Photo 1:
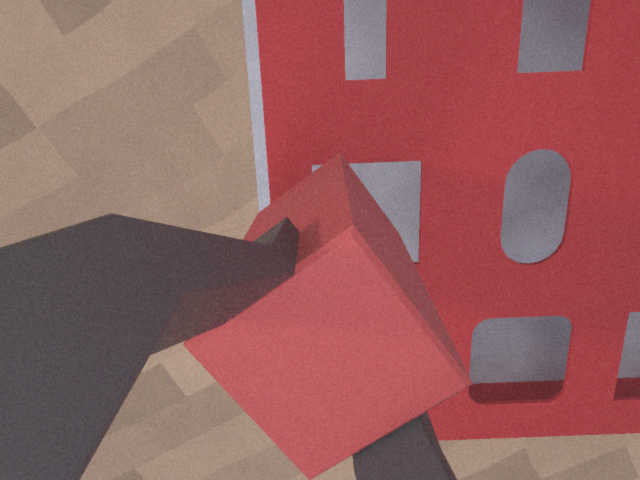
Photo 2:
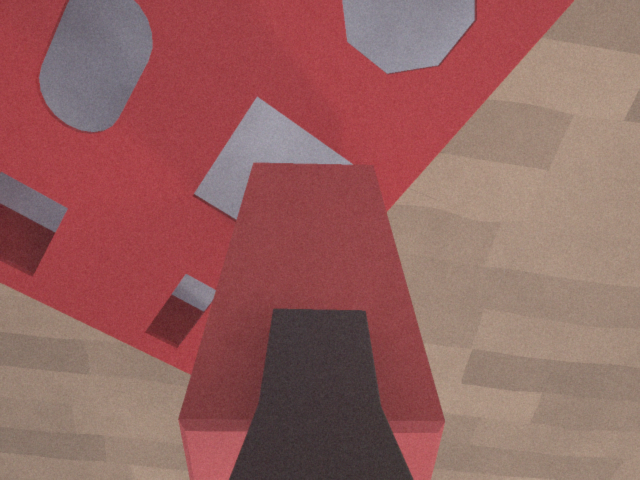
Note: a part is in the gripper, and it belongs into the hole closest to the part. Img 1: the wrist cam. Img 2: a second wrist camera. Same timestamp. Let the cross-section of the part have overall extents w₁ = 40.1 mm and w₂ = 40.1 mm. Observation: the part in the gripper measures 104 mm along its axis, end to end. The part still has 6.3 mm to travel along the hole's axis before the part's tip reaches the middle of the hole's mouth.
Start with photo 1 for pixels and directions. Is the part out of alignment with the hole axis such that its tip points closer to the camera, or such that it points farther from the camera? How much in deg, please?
1° farther
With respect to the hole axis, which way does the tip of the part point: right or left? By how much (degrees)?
1° right
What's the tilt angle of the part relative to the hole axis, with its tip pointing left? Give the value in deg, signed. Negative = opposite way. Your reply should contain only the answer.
-1
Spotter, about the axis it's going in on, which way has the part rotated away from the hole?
Counterclockwise
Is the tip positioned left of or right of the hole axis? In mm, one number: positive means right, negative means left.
-15.8
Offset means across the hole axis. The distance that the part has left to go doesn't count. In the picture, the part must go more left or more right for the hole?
More right
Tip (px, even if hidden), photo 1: (328, 222)
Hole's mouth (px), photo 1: (367, 216)
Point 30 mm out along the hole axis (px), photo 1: (376, 239)
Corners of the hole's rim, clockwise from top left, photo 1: (311, 165), (422, 160), (419, 263), (316, 268)
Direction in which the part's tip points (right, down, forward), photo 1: [0.02, -0.30, 0.95]
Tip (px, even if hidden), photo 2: (312, 215)
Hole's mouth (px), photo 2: (276, 183)
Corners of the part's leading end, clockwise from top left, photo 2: (257, 164), (369, 166), (361, 259), (261, 258)
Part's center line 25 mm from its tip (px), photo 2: (312, 252)
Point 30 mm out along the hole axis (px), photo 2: (268, 222)
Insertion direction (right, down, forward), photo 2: [0.00, -0.49, 0.87]
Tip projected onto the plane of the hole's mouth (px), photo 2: (312, 207)
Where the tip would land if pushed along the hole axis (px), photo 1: (328, 218)
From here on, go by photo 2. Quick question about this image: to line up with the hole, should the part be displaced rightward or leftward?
It should be displaced leftward.
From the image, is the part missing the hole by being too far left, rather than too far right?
No
